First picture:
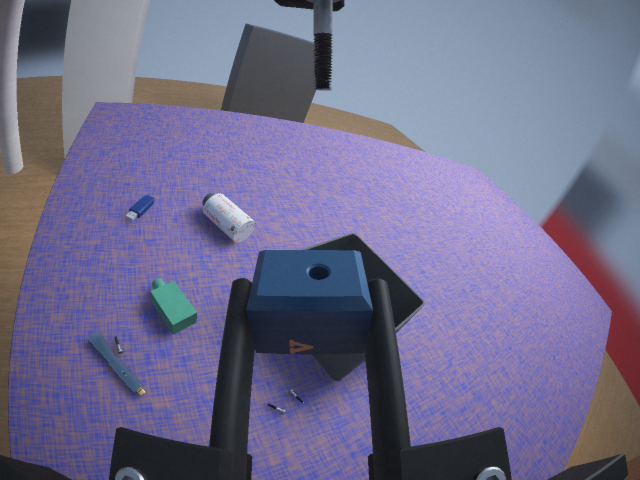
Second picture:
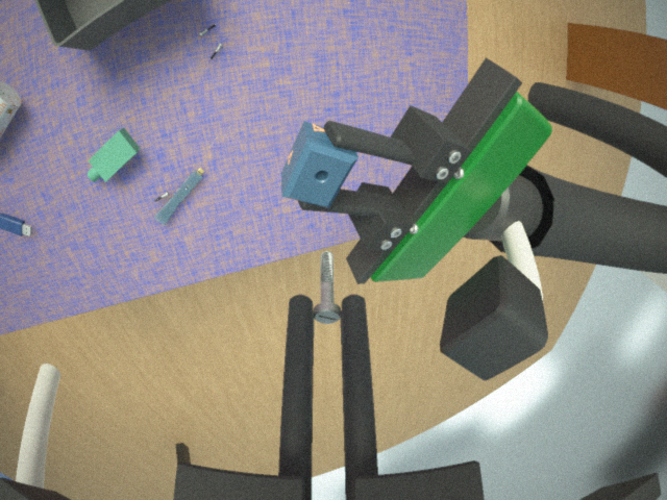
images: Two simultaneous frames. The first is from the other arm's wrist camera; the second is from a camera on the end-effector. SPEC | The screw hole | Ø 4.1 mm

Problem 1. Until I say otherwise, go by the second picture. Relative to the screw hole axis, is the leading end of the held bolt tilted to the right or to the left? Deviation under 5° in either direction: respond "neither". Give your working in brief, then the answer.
Leading end at x=326, y=255
10 mm back along its center line: x=327, y=288
If it were straight, that would be at x=332, y=289
The difference has a component of 5.3 px to the left
At about 4.53 px/mm, that's 5.3 / 4.53 = 1.2 mm
Its tail end leans asin(1.2 / 10) = 7° that way, so its leading end points to the right
Answer: right

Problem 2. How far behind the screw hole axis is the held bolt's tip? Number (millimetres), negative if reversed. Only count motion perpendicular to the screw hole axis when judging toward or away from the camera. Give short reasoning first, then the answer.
The second picture: leading end at x=326, y=255, screw hole at x=321, y=176
The first picture: leading end at x=322, y=90, screw hole at x=318, y=271
Let g be the gap along the axis, d the offset away from the second picture's camera, and s the offset to the right in the second picture
s ≈ -2.5 mm
In the second picture it looks 18.7 mm out along the axis: 0.59 g + 0.81 d + 0.02 s = 18.7
In the first picture it looks 27.5 mm out along the axis: 0.76 g - 0.36 d - 0.54 s = 27.5
Solving: g = 33.7 mm, d = -1.4 mm
Answer: -1.4

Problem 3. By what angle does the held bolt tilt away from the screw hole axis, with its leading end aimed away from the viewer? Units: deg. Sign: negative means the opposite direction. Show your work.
If it were straight, the held bolt would be seen about 51° from end-on
It's seen about 48° from end-on
Its tail end leans 51 - 48 = 3° toward the viewer, so its leading end points away from the viewer
Answer: 3
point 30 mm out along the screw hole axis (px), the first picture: x=322, y=116
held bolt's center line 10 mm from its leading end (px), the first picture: x=323, y=29
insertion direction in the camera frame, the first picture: [-0.02, 0.84, 0.55]
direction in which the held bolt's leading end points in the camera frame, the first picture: [0.00, 0.90, 0.44]
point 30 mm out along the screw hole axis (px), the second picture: x=335, y=246
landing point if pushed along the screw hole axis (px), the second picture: x=313, y=174
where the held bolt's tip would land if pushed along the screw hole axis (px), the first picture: x=318, y=262

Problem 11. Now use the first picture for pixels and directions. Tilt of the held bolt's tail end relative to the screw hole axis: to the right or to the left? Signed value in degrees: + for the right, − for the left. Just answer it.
-1
